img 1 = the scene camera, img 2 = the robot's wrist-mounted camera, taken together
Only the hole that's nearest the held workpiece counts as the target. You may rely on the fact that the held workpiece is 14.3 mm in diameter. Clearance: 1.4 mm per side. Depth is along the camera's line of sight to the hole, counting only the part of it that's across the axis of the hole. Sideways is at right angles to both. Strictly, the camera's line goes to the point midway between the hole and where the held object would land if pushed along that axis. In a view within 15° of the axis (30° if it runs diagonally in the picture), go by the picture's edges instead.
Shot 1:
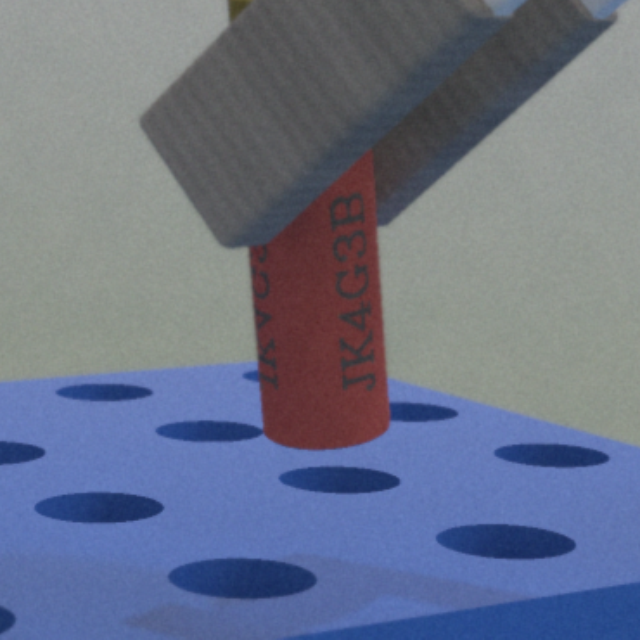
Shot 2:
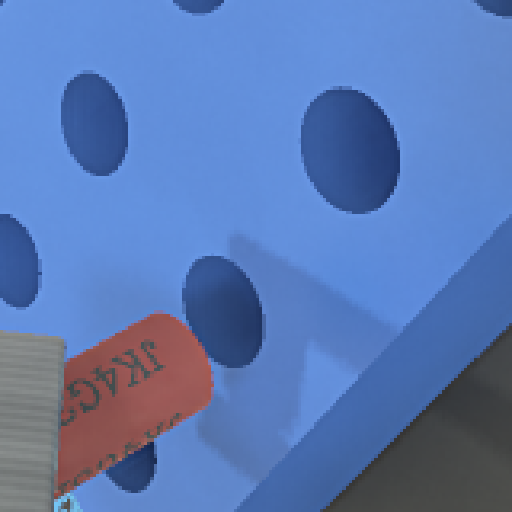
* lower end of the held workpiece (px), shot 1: (326,429)
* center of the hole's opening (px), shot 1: (242,577)
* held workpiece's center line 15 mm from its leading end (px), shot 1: (317,301)
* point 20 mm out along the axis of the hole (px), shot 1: (244,406)
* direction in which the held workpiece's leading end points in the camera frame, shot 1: [0.09, 0.97, 0.24]
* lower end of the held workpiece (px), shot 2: (179,359)
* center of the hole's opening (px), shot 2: (222,311)
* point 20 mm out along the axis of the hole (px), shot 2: (121,348)
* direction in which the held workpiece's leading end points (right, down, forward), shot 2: [0.76, -0.29, 0.58]
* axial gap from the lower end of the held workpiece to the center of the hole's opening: 18.0 mm
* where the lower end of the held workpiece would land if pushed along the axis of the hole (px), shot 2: (269,324)
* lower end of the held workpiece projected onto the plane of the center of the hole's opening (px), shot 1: (324,586)
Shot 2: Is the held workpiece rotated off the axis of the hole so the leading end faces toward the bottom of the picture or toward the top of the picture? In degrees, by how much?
8° up
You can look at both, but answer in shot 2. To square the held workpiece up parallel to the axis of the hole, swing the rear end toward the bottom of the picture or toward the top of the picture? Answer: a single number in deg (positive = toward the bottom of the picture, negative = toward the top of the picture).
-8
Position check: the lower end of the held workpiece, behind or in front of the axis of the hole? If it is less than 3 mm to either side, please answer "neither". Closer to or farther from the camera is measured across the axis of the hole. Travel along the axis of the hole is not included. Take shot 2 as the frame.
in front
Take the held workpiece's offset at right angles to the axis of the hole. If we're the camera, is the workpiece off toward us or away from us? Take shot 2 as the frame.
toward us
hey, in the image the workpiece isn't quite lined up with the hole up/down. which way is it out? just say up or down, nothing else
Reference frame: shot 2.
down
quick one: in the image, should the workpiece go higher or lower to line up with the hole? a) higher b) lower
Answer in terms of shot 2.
a
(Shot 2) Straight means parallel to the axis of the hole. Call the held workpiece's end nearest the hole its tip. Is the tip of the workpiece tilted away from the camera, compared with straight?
No
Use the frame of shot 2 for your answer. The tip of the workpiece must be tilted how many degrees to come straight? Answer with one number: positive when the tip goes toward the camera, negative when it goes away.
-7°
